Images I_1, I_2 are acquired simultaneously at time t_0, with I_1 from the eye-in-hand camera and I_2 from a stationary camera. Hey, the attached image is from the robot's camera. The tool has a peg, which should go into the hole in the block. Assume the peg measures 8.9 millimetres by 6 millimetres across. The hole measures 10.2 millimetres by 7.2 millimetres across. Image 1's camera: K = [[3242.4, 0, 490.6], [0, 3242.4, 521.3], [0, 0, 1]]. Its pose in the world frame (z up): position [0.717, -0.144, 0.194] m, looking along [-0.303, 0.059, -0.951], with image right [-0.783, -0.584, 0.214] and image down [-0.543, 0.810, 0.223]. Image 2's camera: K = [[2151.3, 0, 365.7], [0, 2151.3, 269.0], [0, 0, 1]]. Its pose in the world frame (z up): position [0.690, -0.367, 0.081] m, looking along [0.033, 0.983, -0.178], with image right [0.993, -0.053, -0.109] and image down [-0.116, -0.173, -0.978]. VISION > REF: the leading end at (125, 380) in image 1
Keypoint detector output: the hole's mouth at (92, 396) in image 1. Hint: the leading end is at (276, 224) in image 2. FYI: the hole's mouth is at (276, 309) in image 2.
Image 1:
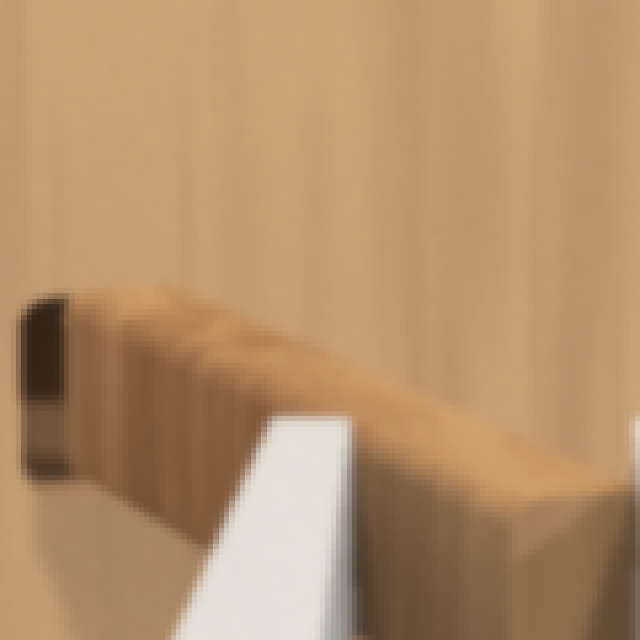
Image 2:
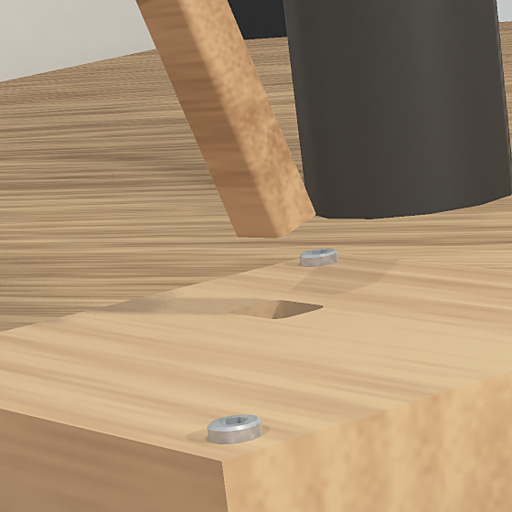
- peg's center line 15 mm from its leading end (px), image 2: (224, 102)
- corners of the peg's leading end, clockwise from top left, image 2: (233, 237), (271, 212), (319, 212), (280, 238)
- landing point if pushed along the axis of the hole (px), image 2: (286, 312)

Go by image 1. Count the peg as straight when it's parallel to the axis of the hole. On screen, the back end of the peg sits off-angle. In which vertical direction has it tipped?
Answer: Down

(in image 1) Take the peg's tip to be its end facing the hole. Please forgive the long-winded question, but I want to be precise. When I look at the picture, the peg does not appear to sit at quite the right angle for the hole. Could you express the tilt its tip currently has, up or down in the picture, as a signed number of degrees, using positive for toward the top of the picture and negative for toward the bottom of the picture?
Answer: +3°
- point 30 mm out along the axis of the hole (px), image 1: (163, 532)
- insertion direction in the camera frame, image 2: [0.11, 0.98, 0.18]

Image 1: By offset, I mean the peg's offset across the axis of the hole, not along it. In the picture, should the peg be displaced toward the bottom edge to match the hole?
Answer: Yes
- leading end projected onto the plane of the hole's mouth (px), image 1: (104, 344)
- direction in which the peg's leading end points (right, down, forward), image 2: [0.36, 0.88, 0.32]

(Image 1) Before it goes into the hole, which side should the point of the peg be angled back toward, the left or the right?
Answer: It should be angled back toward the right.
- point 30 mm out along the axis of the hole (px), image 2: (245, 43)
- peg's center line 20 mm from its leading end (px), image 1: (318, 478)
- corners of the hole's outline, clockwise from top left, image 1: (16, 297), (163, 293), (167, 493), (22, 499)

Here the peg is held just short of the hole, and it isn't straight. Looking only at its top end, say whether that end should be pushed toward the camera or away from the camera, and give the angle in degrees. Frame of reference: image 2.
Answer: Away from the camera, 8°
